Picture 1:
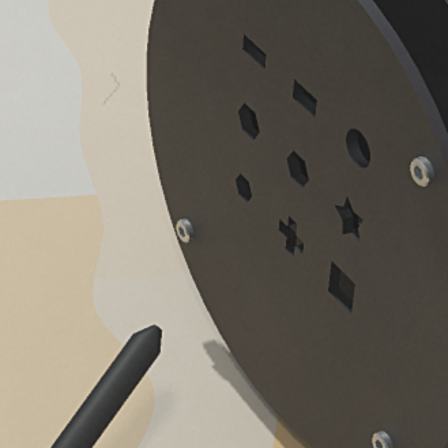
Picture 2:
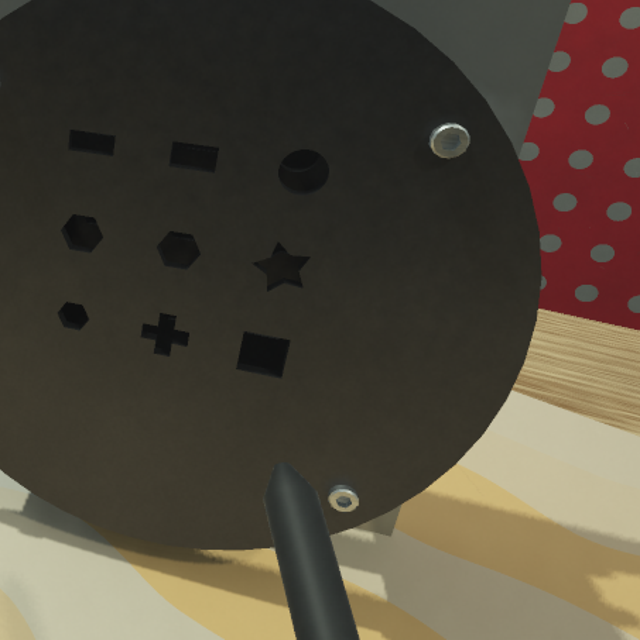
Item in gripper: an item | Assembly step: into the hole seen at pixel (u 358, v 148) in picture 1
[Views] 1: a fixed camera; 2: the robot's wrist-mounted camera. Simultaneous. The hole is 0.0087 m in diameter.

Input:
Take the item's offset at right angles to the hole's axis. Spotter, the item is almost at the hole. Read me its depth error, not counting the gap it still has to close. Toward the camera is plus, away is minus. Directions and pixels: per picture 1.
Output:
-20.9 mm
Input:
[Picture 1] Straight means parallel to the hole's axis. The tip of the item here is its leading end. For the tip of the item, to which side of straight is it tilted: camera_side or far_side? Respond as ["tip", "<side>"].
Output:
["tip", "camera_side"]
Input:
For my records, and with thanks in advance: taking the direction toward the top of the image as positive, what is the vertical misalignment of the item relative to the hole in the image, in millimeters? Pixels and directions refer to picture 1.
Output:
-20.8 mm
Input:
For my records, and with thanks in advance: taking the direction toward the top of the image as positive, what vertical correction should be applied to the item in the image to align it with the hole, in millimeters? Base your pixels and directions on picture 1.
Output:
+20.8 mm
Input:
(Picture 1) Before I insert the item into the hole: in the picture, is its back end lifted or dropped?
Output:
Dropped
